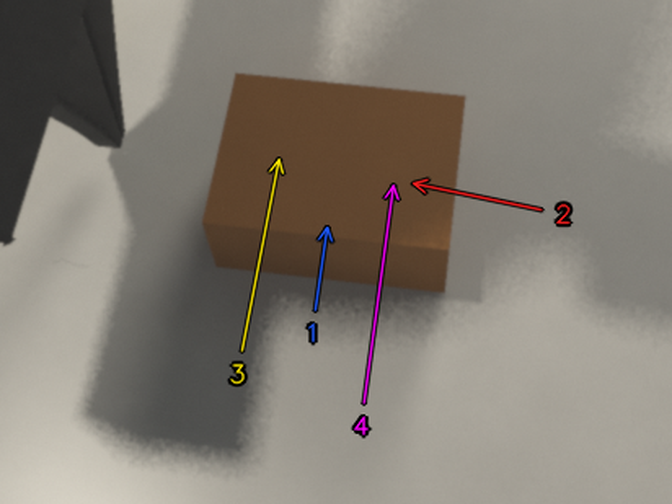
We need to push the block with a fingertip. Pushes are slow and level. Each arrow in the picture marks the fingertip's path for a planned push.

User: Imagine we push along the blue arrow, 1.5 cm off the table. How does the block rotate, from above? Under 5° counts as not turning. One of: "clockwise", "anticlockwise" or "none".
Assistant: none
